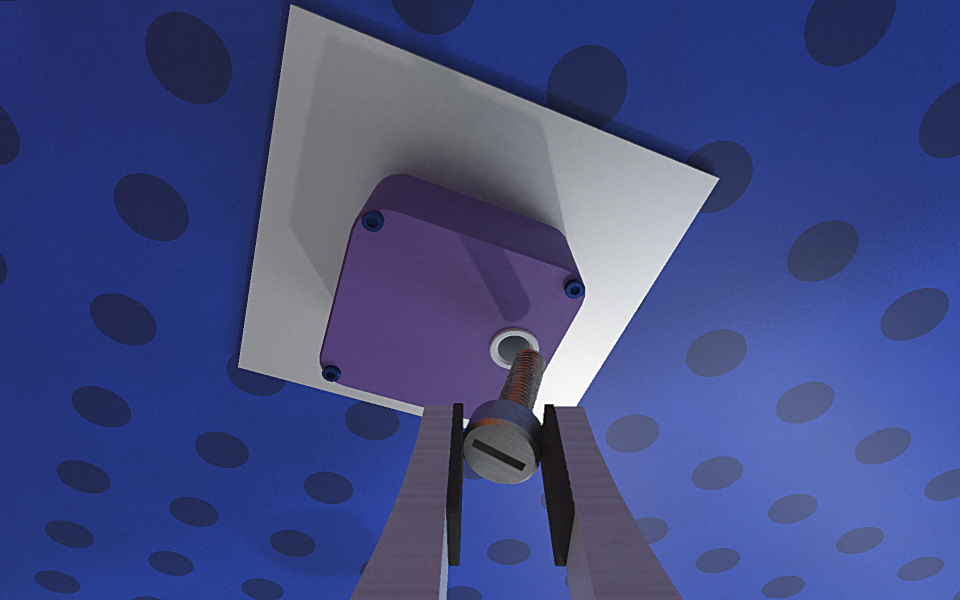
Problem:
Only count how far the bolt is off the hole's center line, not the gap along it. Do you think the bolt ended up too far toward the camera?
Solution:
Yes
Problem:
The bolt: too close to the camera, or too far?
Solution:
Too close
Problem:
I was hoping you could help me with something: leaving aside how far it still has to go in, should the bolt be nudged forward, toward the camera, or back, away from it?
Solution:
back
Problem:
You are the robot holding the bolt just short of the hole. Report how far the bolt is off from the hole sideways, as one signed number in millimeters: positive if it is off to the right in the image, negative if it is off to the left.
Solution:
+4.6 mm
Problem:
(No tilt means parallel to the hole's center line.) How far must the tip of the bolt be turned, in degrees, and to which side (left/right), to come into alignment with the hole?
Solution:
14 degrees, left
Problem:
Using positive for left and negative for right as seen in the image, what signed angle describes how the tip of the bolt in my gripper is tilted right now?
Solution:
-14°
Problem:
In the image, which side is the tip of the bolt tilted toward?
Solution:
Right
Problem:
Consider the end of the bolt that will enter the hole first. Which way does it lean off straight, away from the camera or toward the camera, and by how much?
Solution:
Away from the camera, 9°
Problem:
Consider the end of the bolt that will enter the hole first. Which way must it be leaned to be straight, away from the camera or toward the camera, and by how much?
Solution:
Toward the camera, 9°
